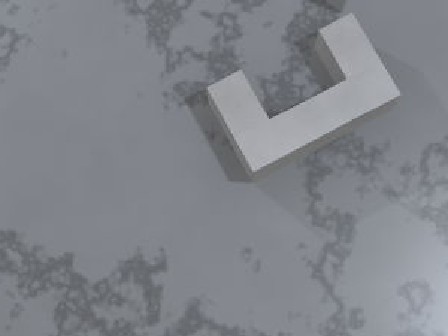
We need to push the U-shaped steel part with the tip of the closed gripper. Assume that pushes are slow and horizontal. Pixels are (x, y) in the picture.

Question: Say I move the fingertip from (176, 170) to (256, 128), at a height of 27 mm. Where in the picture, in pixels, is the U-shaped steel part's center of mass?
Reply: (306, 106)

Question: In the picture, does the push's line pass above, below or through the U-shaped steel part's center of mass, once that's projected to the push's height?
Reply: Through it

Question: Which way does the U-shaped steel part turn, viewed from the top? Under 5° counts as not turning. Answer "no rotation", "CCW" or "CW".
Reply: no rotation
